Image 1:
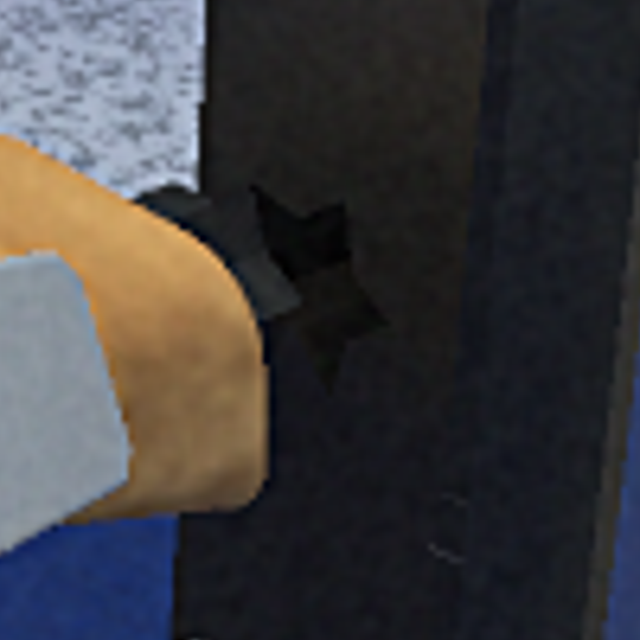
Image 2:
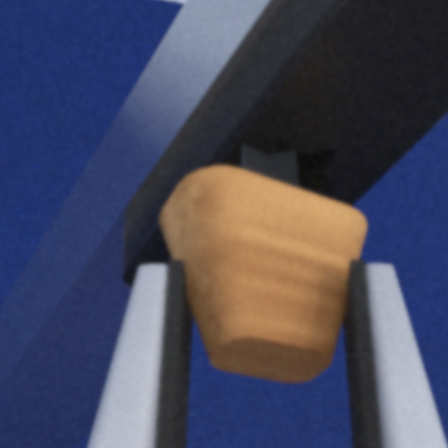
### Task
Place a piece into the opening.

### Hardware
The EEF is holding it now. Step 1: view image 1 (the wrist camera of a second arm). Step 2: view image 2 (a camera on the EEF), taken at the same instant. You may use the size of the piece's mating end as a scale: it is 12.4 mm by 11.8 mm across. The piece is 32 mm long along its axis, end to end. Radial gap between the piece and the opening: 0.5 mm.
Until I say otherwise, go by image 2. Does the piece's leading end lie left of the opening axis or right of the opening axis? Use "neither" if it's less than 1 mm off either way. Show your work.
Tip at (263, 170), opening at (295, 173)
Gap along the axis ≈ 1.3 mm
Pushed straight in, it lands at (262, 164)
Its miss has a component of 31.9 px left
Scale that way ≈ 6.65 px/mm
Offset = 31.9 / 6.65 = 4.8 mm
So: left
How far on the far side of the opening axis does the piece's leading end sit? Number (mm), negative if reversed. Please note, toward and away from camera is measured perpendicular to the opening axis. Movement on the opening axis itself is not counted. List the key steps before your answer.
Image 2: tip at (263, 170), opening at (295, 173)
Image 1: tip at (235, 262), opening at (311, 283)
Let g be the gap along the axis, d the offset away from image 2's camera, and s the offset to the right in image 2
s ≈ -4.8 mm
In image 2 it looks -0.9 mm out along the axis: 0.73 g + 0.68 d + 0.02 s = -0.9
In image 1 it looks -2.9 mm across the axis (down is positive): 1.0 d + 0.06 s = -2.9
Solving: g = 1.3 mm, d = -2.6 mm
So: -2.6
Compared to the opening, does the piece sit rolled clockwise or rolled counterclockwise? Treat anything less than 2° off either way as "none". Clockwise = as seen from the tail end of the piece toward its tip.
counterclockwise
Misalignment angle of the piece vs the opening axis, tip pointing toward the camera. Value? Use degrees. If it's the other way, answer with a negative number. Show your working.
If it were straight, the piece would be seen about 47° from end-on
It's seen about 49° from end-on
Its tail end leans 49 - 47 = 2° away from the camera, so its tip points toward the camera
So: 2
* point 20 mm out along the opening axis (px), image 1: (57, 380)
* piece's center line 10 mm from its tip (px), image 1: (111, 314)
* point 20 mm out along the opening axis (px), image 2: (307, 280)
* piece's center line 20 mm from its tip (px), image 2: (268, 283)
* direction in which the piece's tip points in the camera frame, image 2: [-0.08, -0.87, 0.48]
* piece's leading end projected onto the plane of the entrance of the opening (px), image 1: (251, 256)
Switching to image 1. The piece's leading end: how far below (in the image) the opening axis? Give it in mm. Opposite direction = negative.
-2.9
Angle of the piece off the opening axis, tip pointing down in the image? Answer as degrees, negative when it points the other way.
-2
